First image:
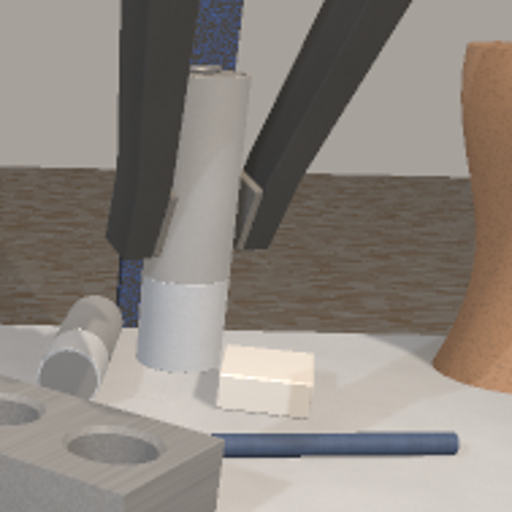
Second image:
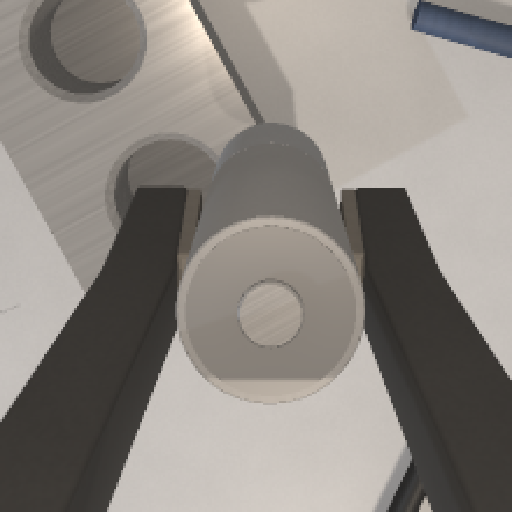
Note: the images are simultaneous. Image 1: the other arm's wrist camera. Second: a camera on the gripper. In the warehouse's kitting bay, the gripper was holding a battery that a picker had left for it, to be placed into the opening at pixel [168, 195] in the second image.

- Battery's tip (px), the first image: (177, 361)
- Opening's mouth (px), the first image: (113, 444)
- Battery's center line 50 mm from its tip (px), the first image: (196, 160)
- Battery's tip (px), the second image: (271, 178)
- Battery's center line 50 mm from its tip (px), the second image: (271, 257)
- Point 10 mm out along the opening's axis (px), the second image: (163, 208)
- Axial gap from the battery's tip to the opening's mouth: 17.4 mm
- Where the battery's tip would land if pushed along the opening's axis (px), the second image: (270, 160)
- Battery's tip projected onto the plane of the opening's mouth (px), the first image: (170, 425)

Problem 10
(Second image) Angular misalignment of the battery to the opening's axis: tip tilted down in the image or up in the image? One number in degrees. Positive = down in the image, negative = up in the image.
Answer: 0.5

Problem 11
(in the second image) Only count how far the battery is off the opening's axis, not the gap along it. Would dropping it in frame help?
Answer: Yes

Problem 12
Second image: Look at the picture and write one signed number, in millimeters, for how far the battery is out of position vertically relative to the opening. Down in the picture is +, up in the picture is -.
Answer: -7.3 mm
